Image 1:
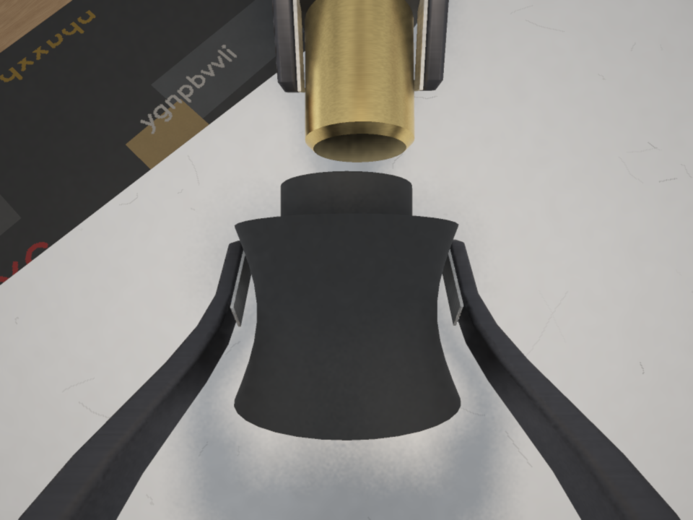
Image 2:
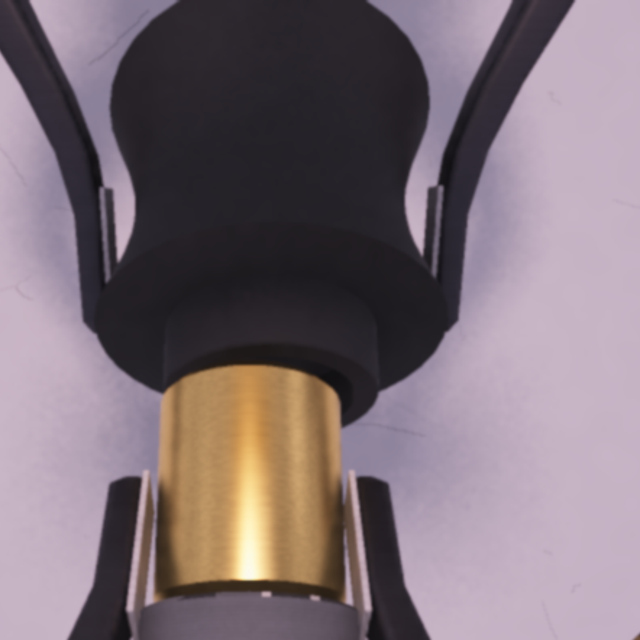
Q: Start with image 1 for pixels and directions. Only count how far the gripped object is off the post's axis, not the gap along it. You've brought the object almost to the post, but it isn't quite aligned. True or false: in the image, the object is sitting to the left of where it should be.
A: True
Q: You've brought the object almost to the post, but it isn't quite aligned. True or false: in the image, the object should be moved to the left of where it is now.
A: False
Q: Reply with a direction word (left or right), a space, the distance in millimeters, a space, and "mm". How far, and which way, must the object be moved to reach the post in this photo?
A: right 3 mm
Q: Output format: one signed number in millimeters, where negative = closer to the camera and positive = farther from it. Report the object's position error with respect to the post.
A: 12
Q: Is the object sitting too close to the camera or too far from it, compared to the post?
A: Too far
